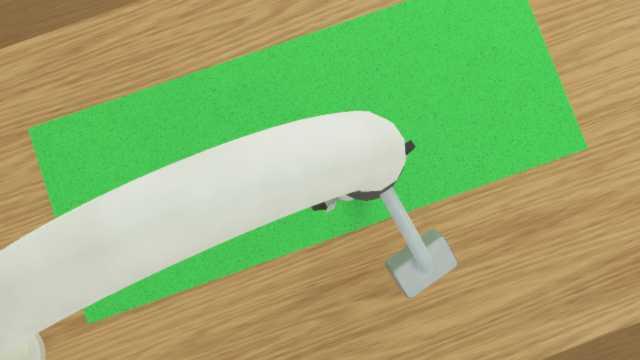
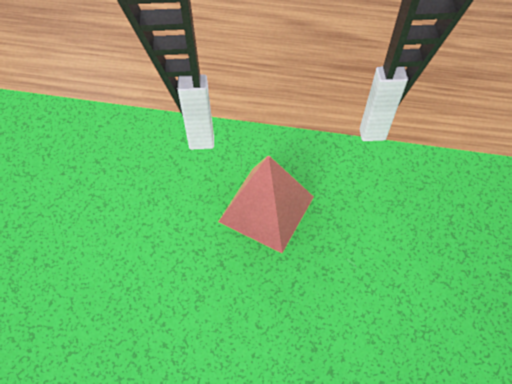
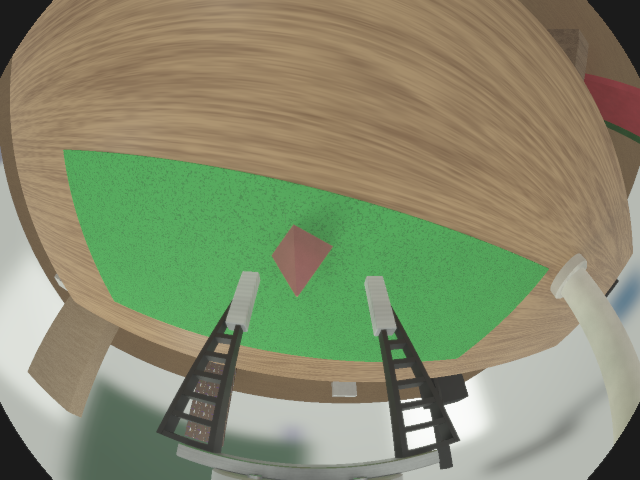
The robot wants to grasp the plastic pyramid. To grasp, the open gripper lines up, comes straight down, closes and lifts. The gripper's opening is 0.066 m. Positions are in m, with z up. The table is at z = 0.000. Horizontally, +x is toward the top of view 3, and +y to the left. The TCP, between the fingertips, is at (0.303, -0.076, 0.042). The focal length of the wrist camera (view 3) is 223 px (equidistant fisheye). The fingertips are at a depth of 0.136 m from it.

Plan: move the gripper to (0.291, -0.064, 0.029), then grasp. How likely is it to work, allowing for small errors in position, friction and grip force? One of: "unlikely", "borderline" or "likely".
borderline

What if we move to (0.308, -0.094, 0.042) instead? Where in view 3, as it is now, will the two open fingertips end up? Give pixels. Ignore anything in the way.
(287, 271) and (393, 274)

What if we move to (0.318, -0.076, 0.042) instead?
(255, 257) and (368, 261)
